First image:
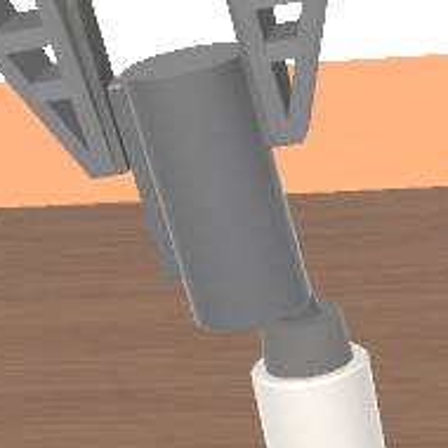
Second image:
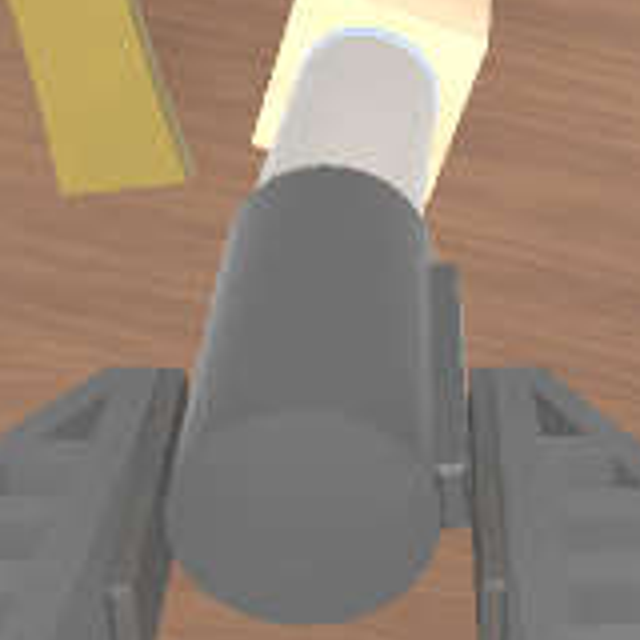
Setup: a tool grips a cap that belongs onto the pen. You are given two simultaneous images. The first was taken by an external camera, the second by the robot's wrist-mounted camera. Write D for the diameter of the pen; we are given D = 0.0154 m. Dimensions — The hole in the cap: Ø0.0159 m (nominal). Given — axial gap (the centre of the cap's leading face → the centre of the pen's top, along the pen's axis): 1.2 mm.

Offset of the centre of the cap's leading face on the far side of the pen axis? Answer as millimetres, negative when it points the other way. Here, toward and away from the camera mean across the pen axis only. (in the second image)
-16.1
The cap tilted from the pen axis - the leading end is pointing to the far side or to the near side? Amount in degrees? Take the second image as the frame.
far side, 1°
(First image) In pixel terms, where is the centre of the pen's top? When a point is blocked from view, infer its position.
[293, 280]
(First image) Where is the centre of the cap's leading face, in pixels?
[254, 308]
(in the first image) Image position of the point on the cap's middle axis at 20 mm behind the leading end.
[220, 190]
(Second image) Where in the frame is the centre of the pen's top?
[295, 388]
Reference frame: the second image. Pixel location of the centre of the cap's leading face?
[331, 258]
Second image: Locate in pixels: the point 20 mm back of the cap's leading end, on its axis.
[320, 370]
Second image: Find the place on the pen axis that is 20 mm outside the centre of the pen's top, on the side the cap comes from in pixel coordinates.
[264, 511]
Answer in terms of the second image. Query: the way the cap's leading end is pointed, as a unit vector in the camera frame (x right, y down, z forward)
[-0.11, -0.54, 0.83]
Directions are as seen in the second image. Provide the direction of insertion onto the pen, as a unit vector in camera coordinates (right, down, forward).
[-0.04, -0.55, 0.84]
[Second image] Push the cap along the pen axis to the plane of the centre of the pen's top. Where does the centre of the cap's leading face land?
[332, 251]
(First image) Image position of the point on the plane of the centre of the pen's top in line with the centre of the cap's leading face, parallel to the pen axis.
[255, 315]
